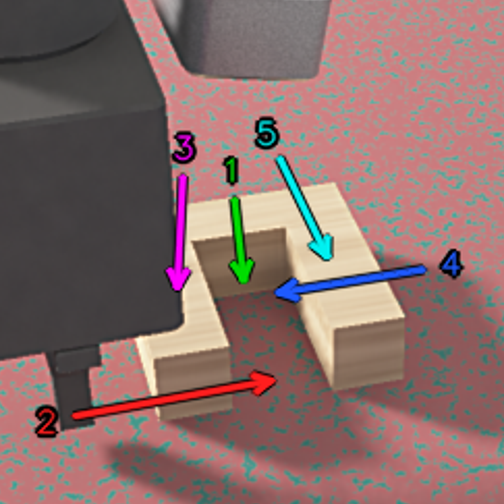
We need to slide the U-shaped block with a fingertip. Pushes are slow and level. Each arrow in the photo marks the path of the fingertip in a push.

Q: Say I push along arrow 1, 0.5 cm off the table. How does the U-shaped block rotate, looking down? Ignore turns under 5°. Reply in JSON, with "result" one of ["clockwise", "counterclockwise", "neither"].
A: {"result": "neither"}
